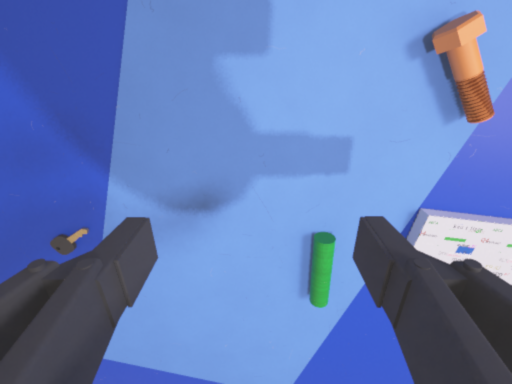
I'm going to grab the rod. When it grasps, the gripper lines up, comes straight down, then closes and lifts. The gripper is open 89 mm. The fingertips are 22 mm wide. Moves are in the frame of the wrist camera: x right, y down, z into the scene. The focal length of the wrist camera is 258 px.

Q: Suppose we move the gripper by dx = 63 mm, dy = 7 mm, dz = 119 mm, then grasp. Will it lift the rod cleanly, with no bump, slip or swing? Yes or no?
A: No

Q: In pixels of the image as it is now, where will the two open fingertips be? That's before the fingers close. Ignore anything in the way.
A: [275, 222] and [374, 221]

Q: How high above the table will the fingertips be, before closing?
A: 7 mm

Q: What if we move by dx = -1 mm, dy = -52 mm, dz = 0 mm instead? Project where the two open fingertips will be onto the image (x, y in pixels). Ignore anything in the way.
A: [151, 122] and [352, 120]

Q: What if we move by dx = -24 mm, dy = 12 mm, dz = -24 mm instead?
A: [58, 286] and [313, 286]

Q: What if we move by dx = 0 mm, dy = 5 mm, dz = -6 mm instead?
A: [148, 252] and [361, 252]

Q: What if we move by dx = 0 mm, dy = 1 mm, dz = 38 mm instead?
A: [179, 227] and [330, 227]

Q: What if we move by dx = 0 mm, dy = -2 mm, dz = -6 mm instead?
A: [148, 236] and [361, 236]

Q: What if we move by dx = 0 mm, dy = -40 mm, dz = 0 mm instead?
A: [154, 148] and [355, 147]

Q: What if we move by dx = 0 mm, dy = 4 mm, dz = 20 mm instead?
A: [169, 239] and [341, 238]

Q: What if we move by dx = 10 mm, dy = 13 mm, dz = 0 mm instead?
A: [176, 266] and [378, 266]
